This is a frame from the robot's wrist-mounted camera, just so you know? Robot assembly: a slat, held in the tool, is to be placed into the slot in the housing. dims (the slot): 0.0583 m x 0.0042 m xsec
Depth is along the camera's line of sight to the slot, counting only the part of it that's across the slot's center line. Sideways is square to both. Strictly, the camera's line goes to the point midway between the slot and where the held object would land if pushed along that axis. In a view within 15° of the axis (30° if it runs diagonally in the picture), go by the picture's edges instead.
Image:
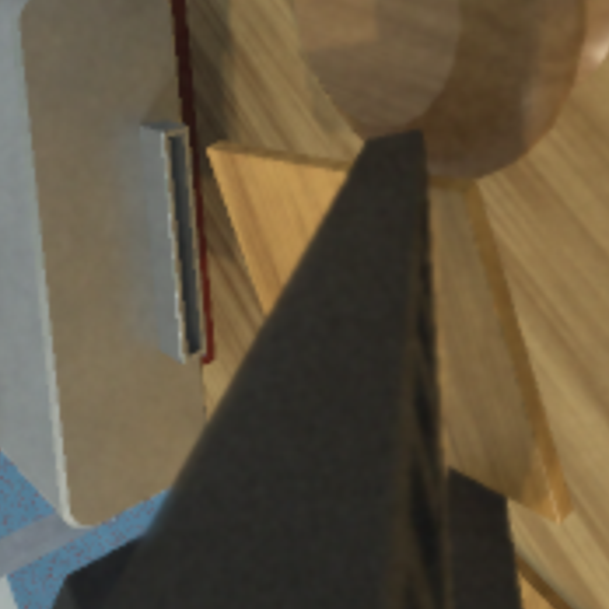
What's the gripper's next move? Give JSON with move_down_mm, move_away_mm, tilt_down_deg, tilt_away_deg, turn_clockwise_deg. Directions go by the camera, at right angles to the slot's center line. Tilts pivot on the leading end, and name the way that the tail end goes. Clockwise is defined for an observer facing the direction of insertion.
{"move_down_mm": 2.5, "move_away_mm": 7.1, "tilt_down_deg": 1, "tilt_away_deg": 6, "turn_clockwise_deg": 13}
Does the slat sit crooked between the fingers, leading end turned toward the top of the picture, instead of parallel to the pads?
No
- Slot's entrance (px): (185, 245)
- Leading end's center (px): (254, 263)
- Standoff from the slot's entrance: 39.6 mm
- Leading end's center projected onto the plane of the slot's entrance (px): (168, 227)
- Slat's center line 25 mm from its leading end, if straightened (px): (323, 291)
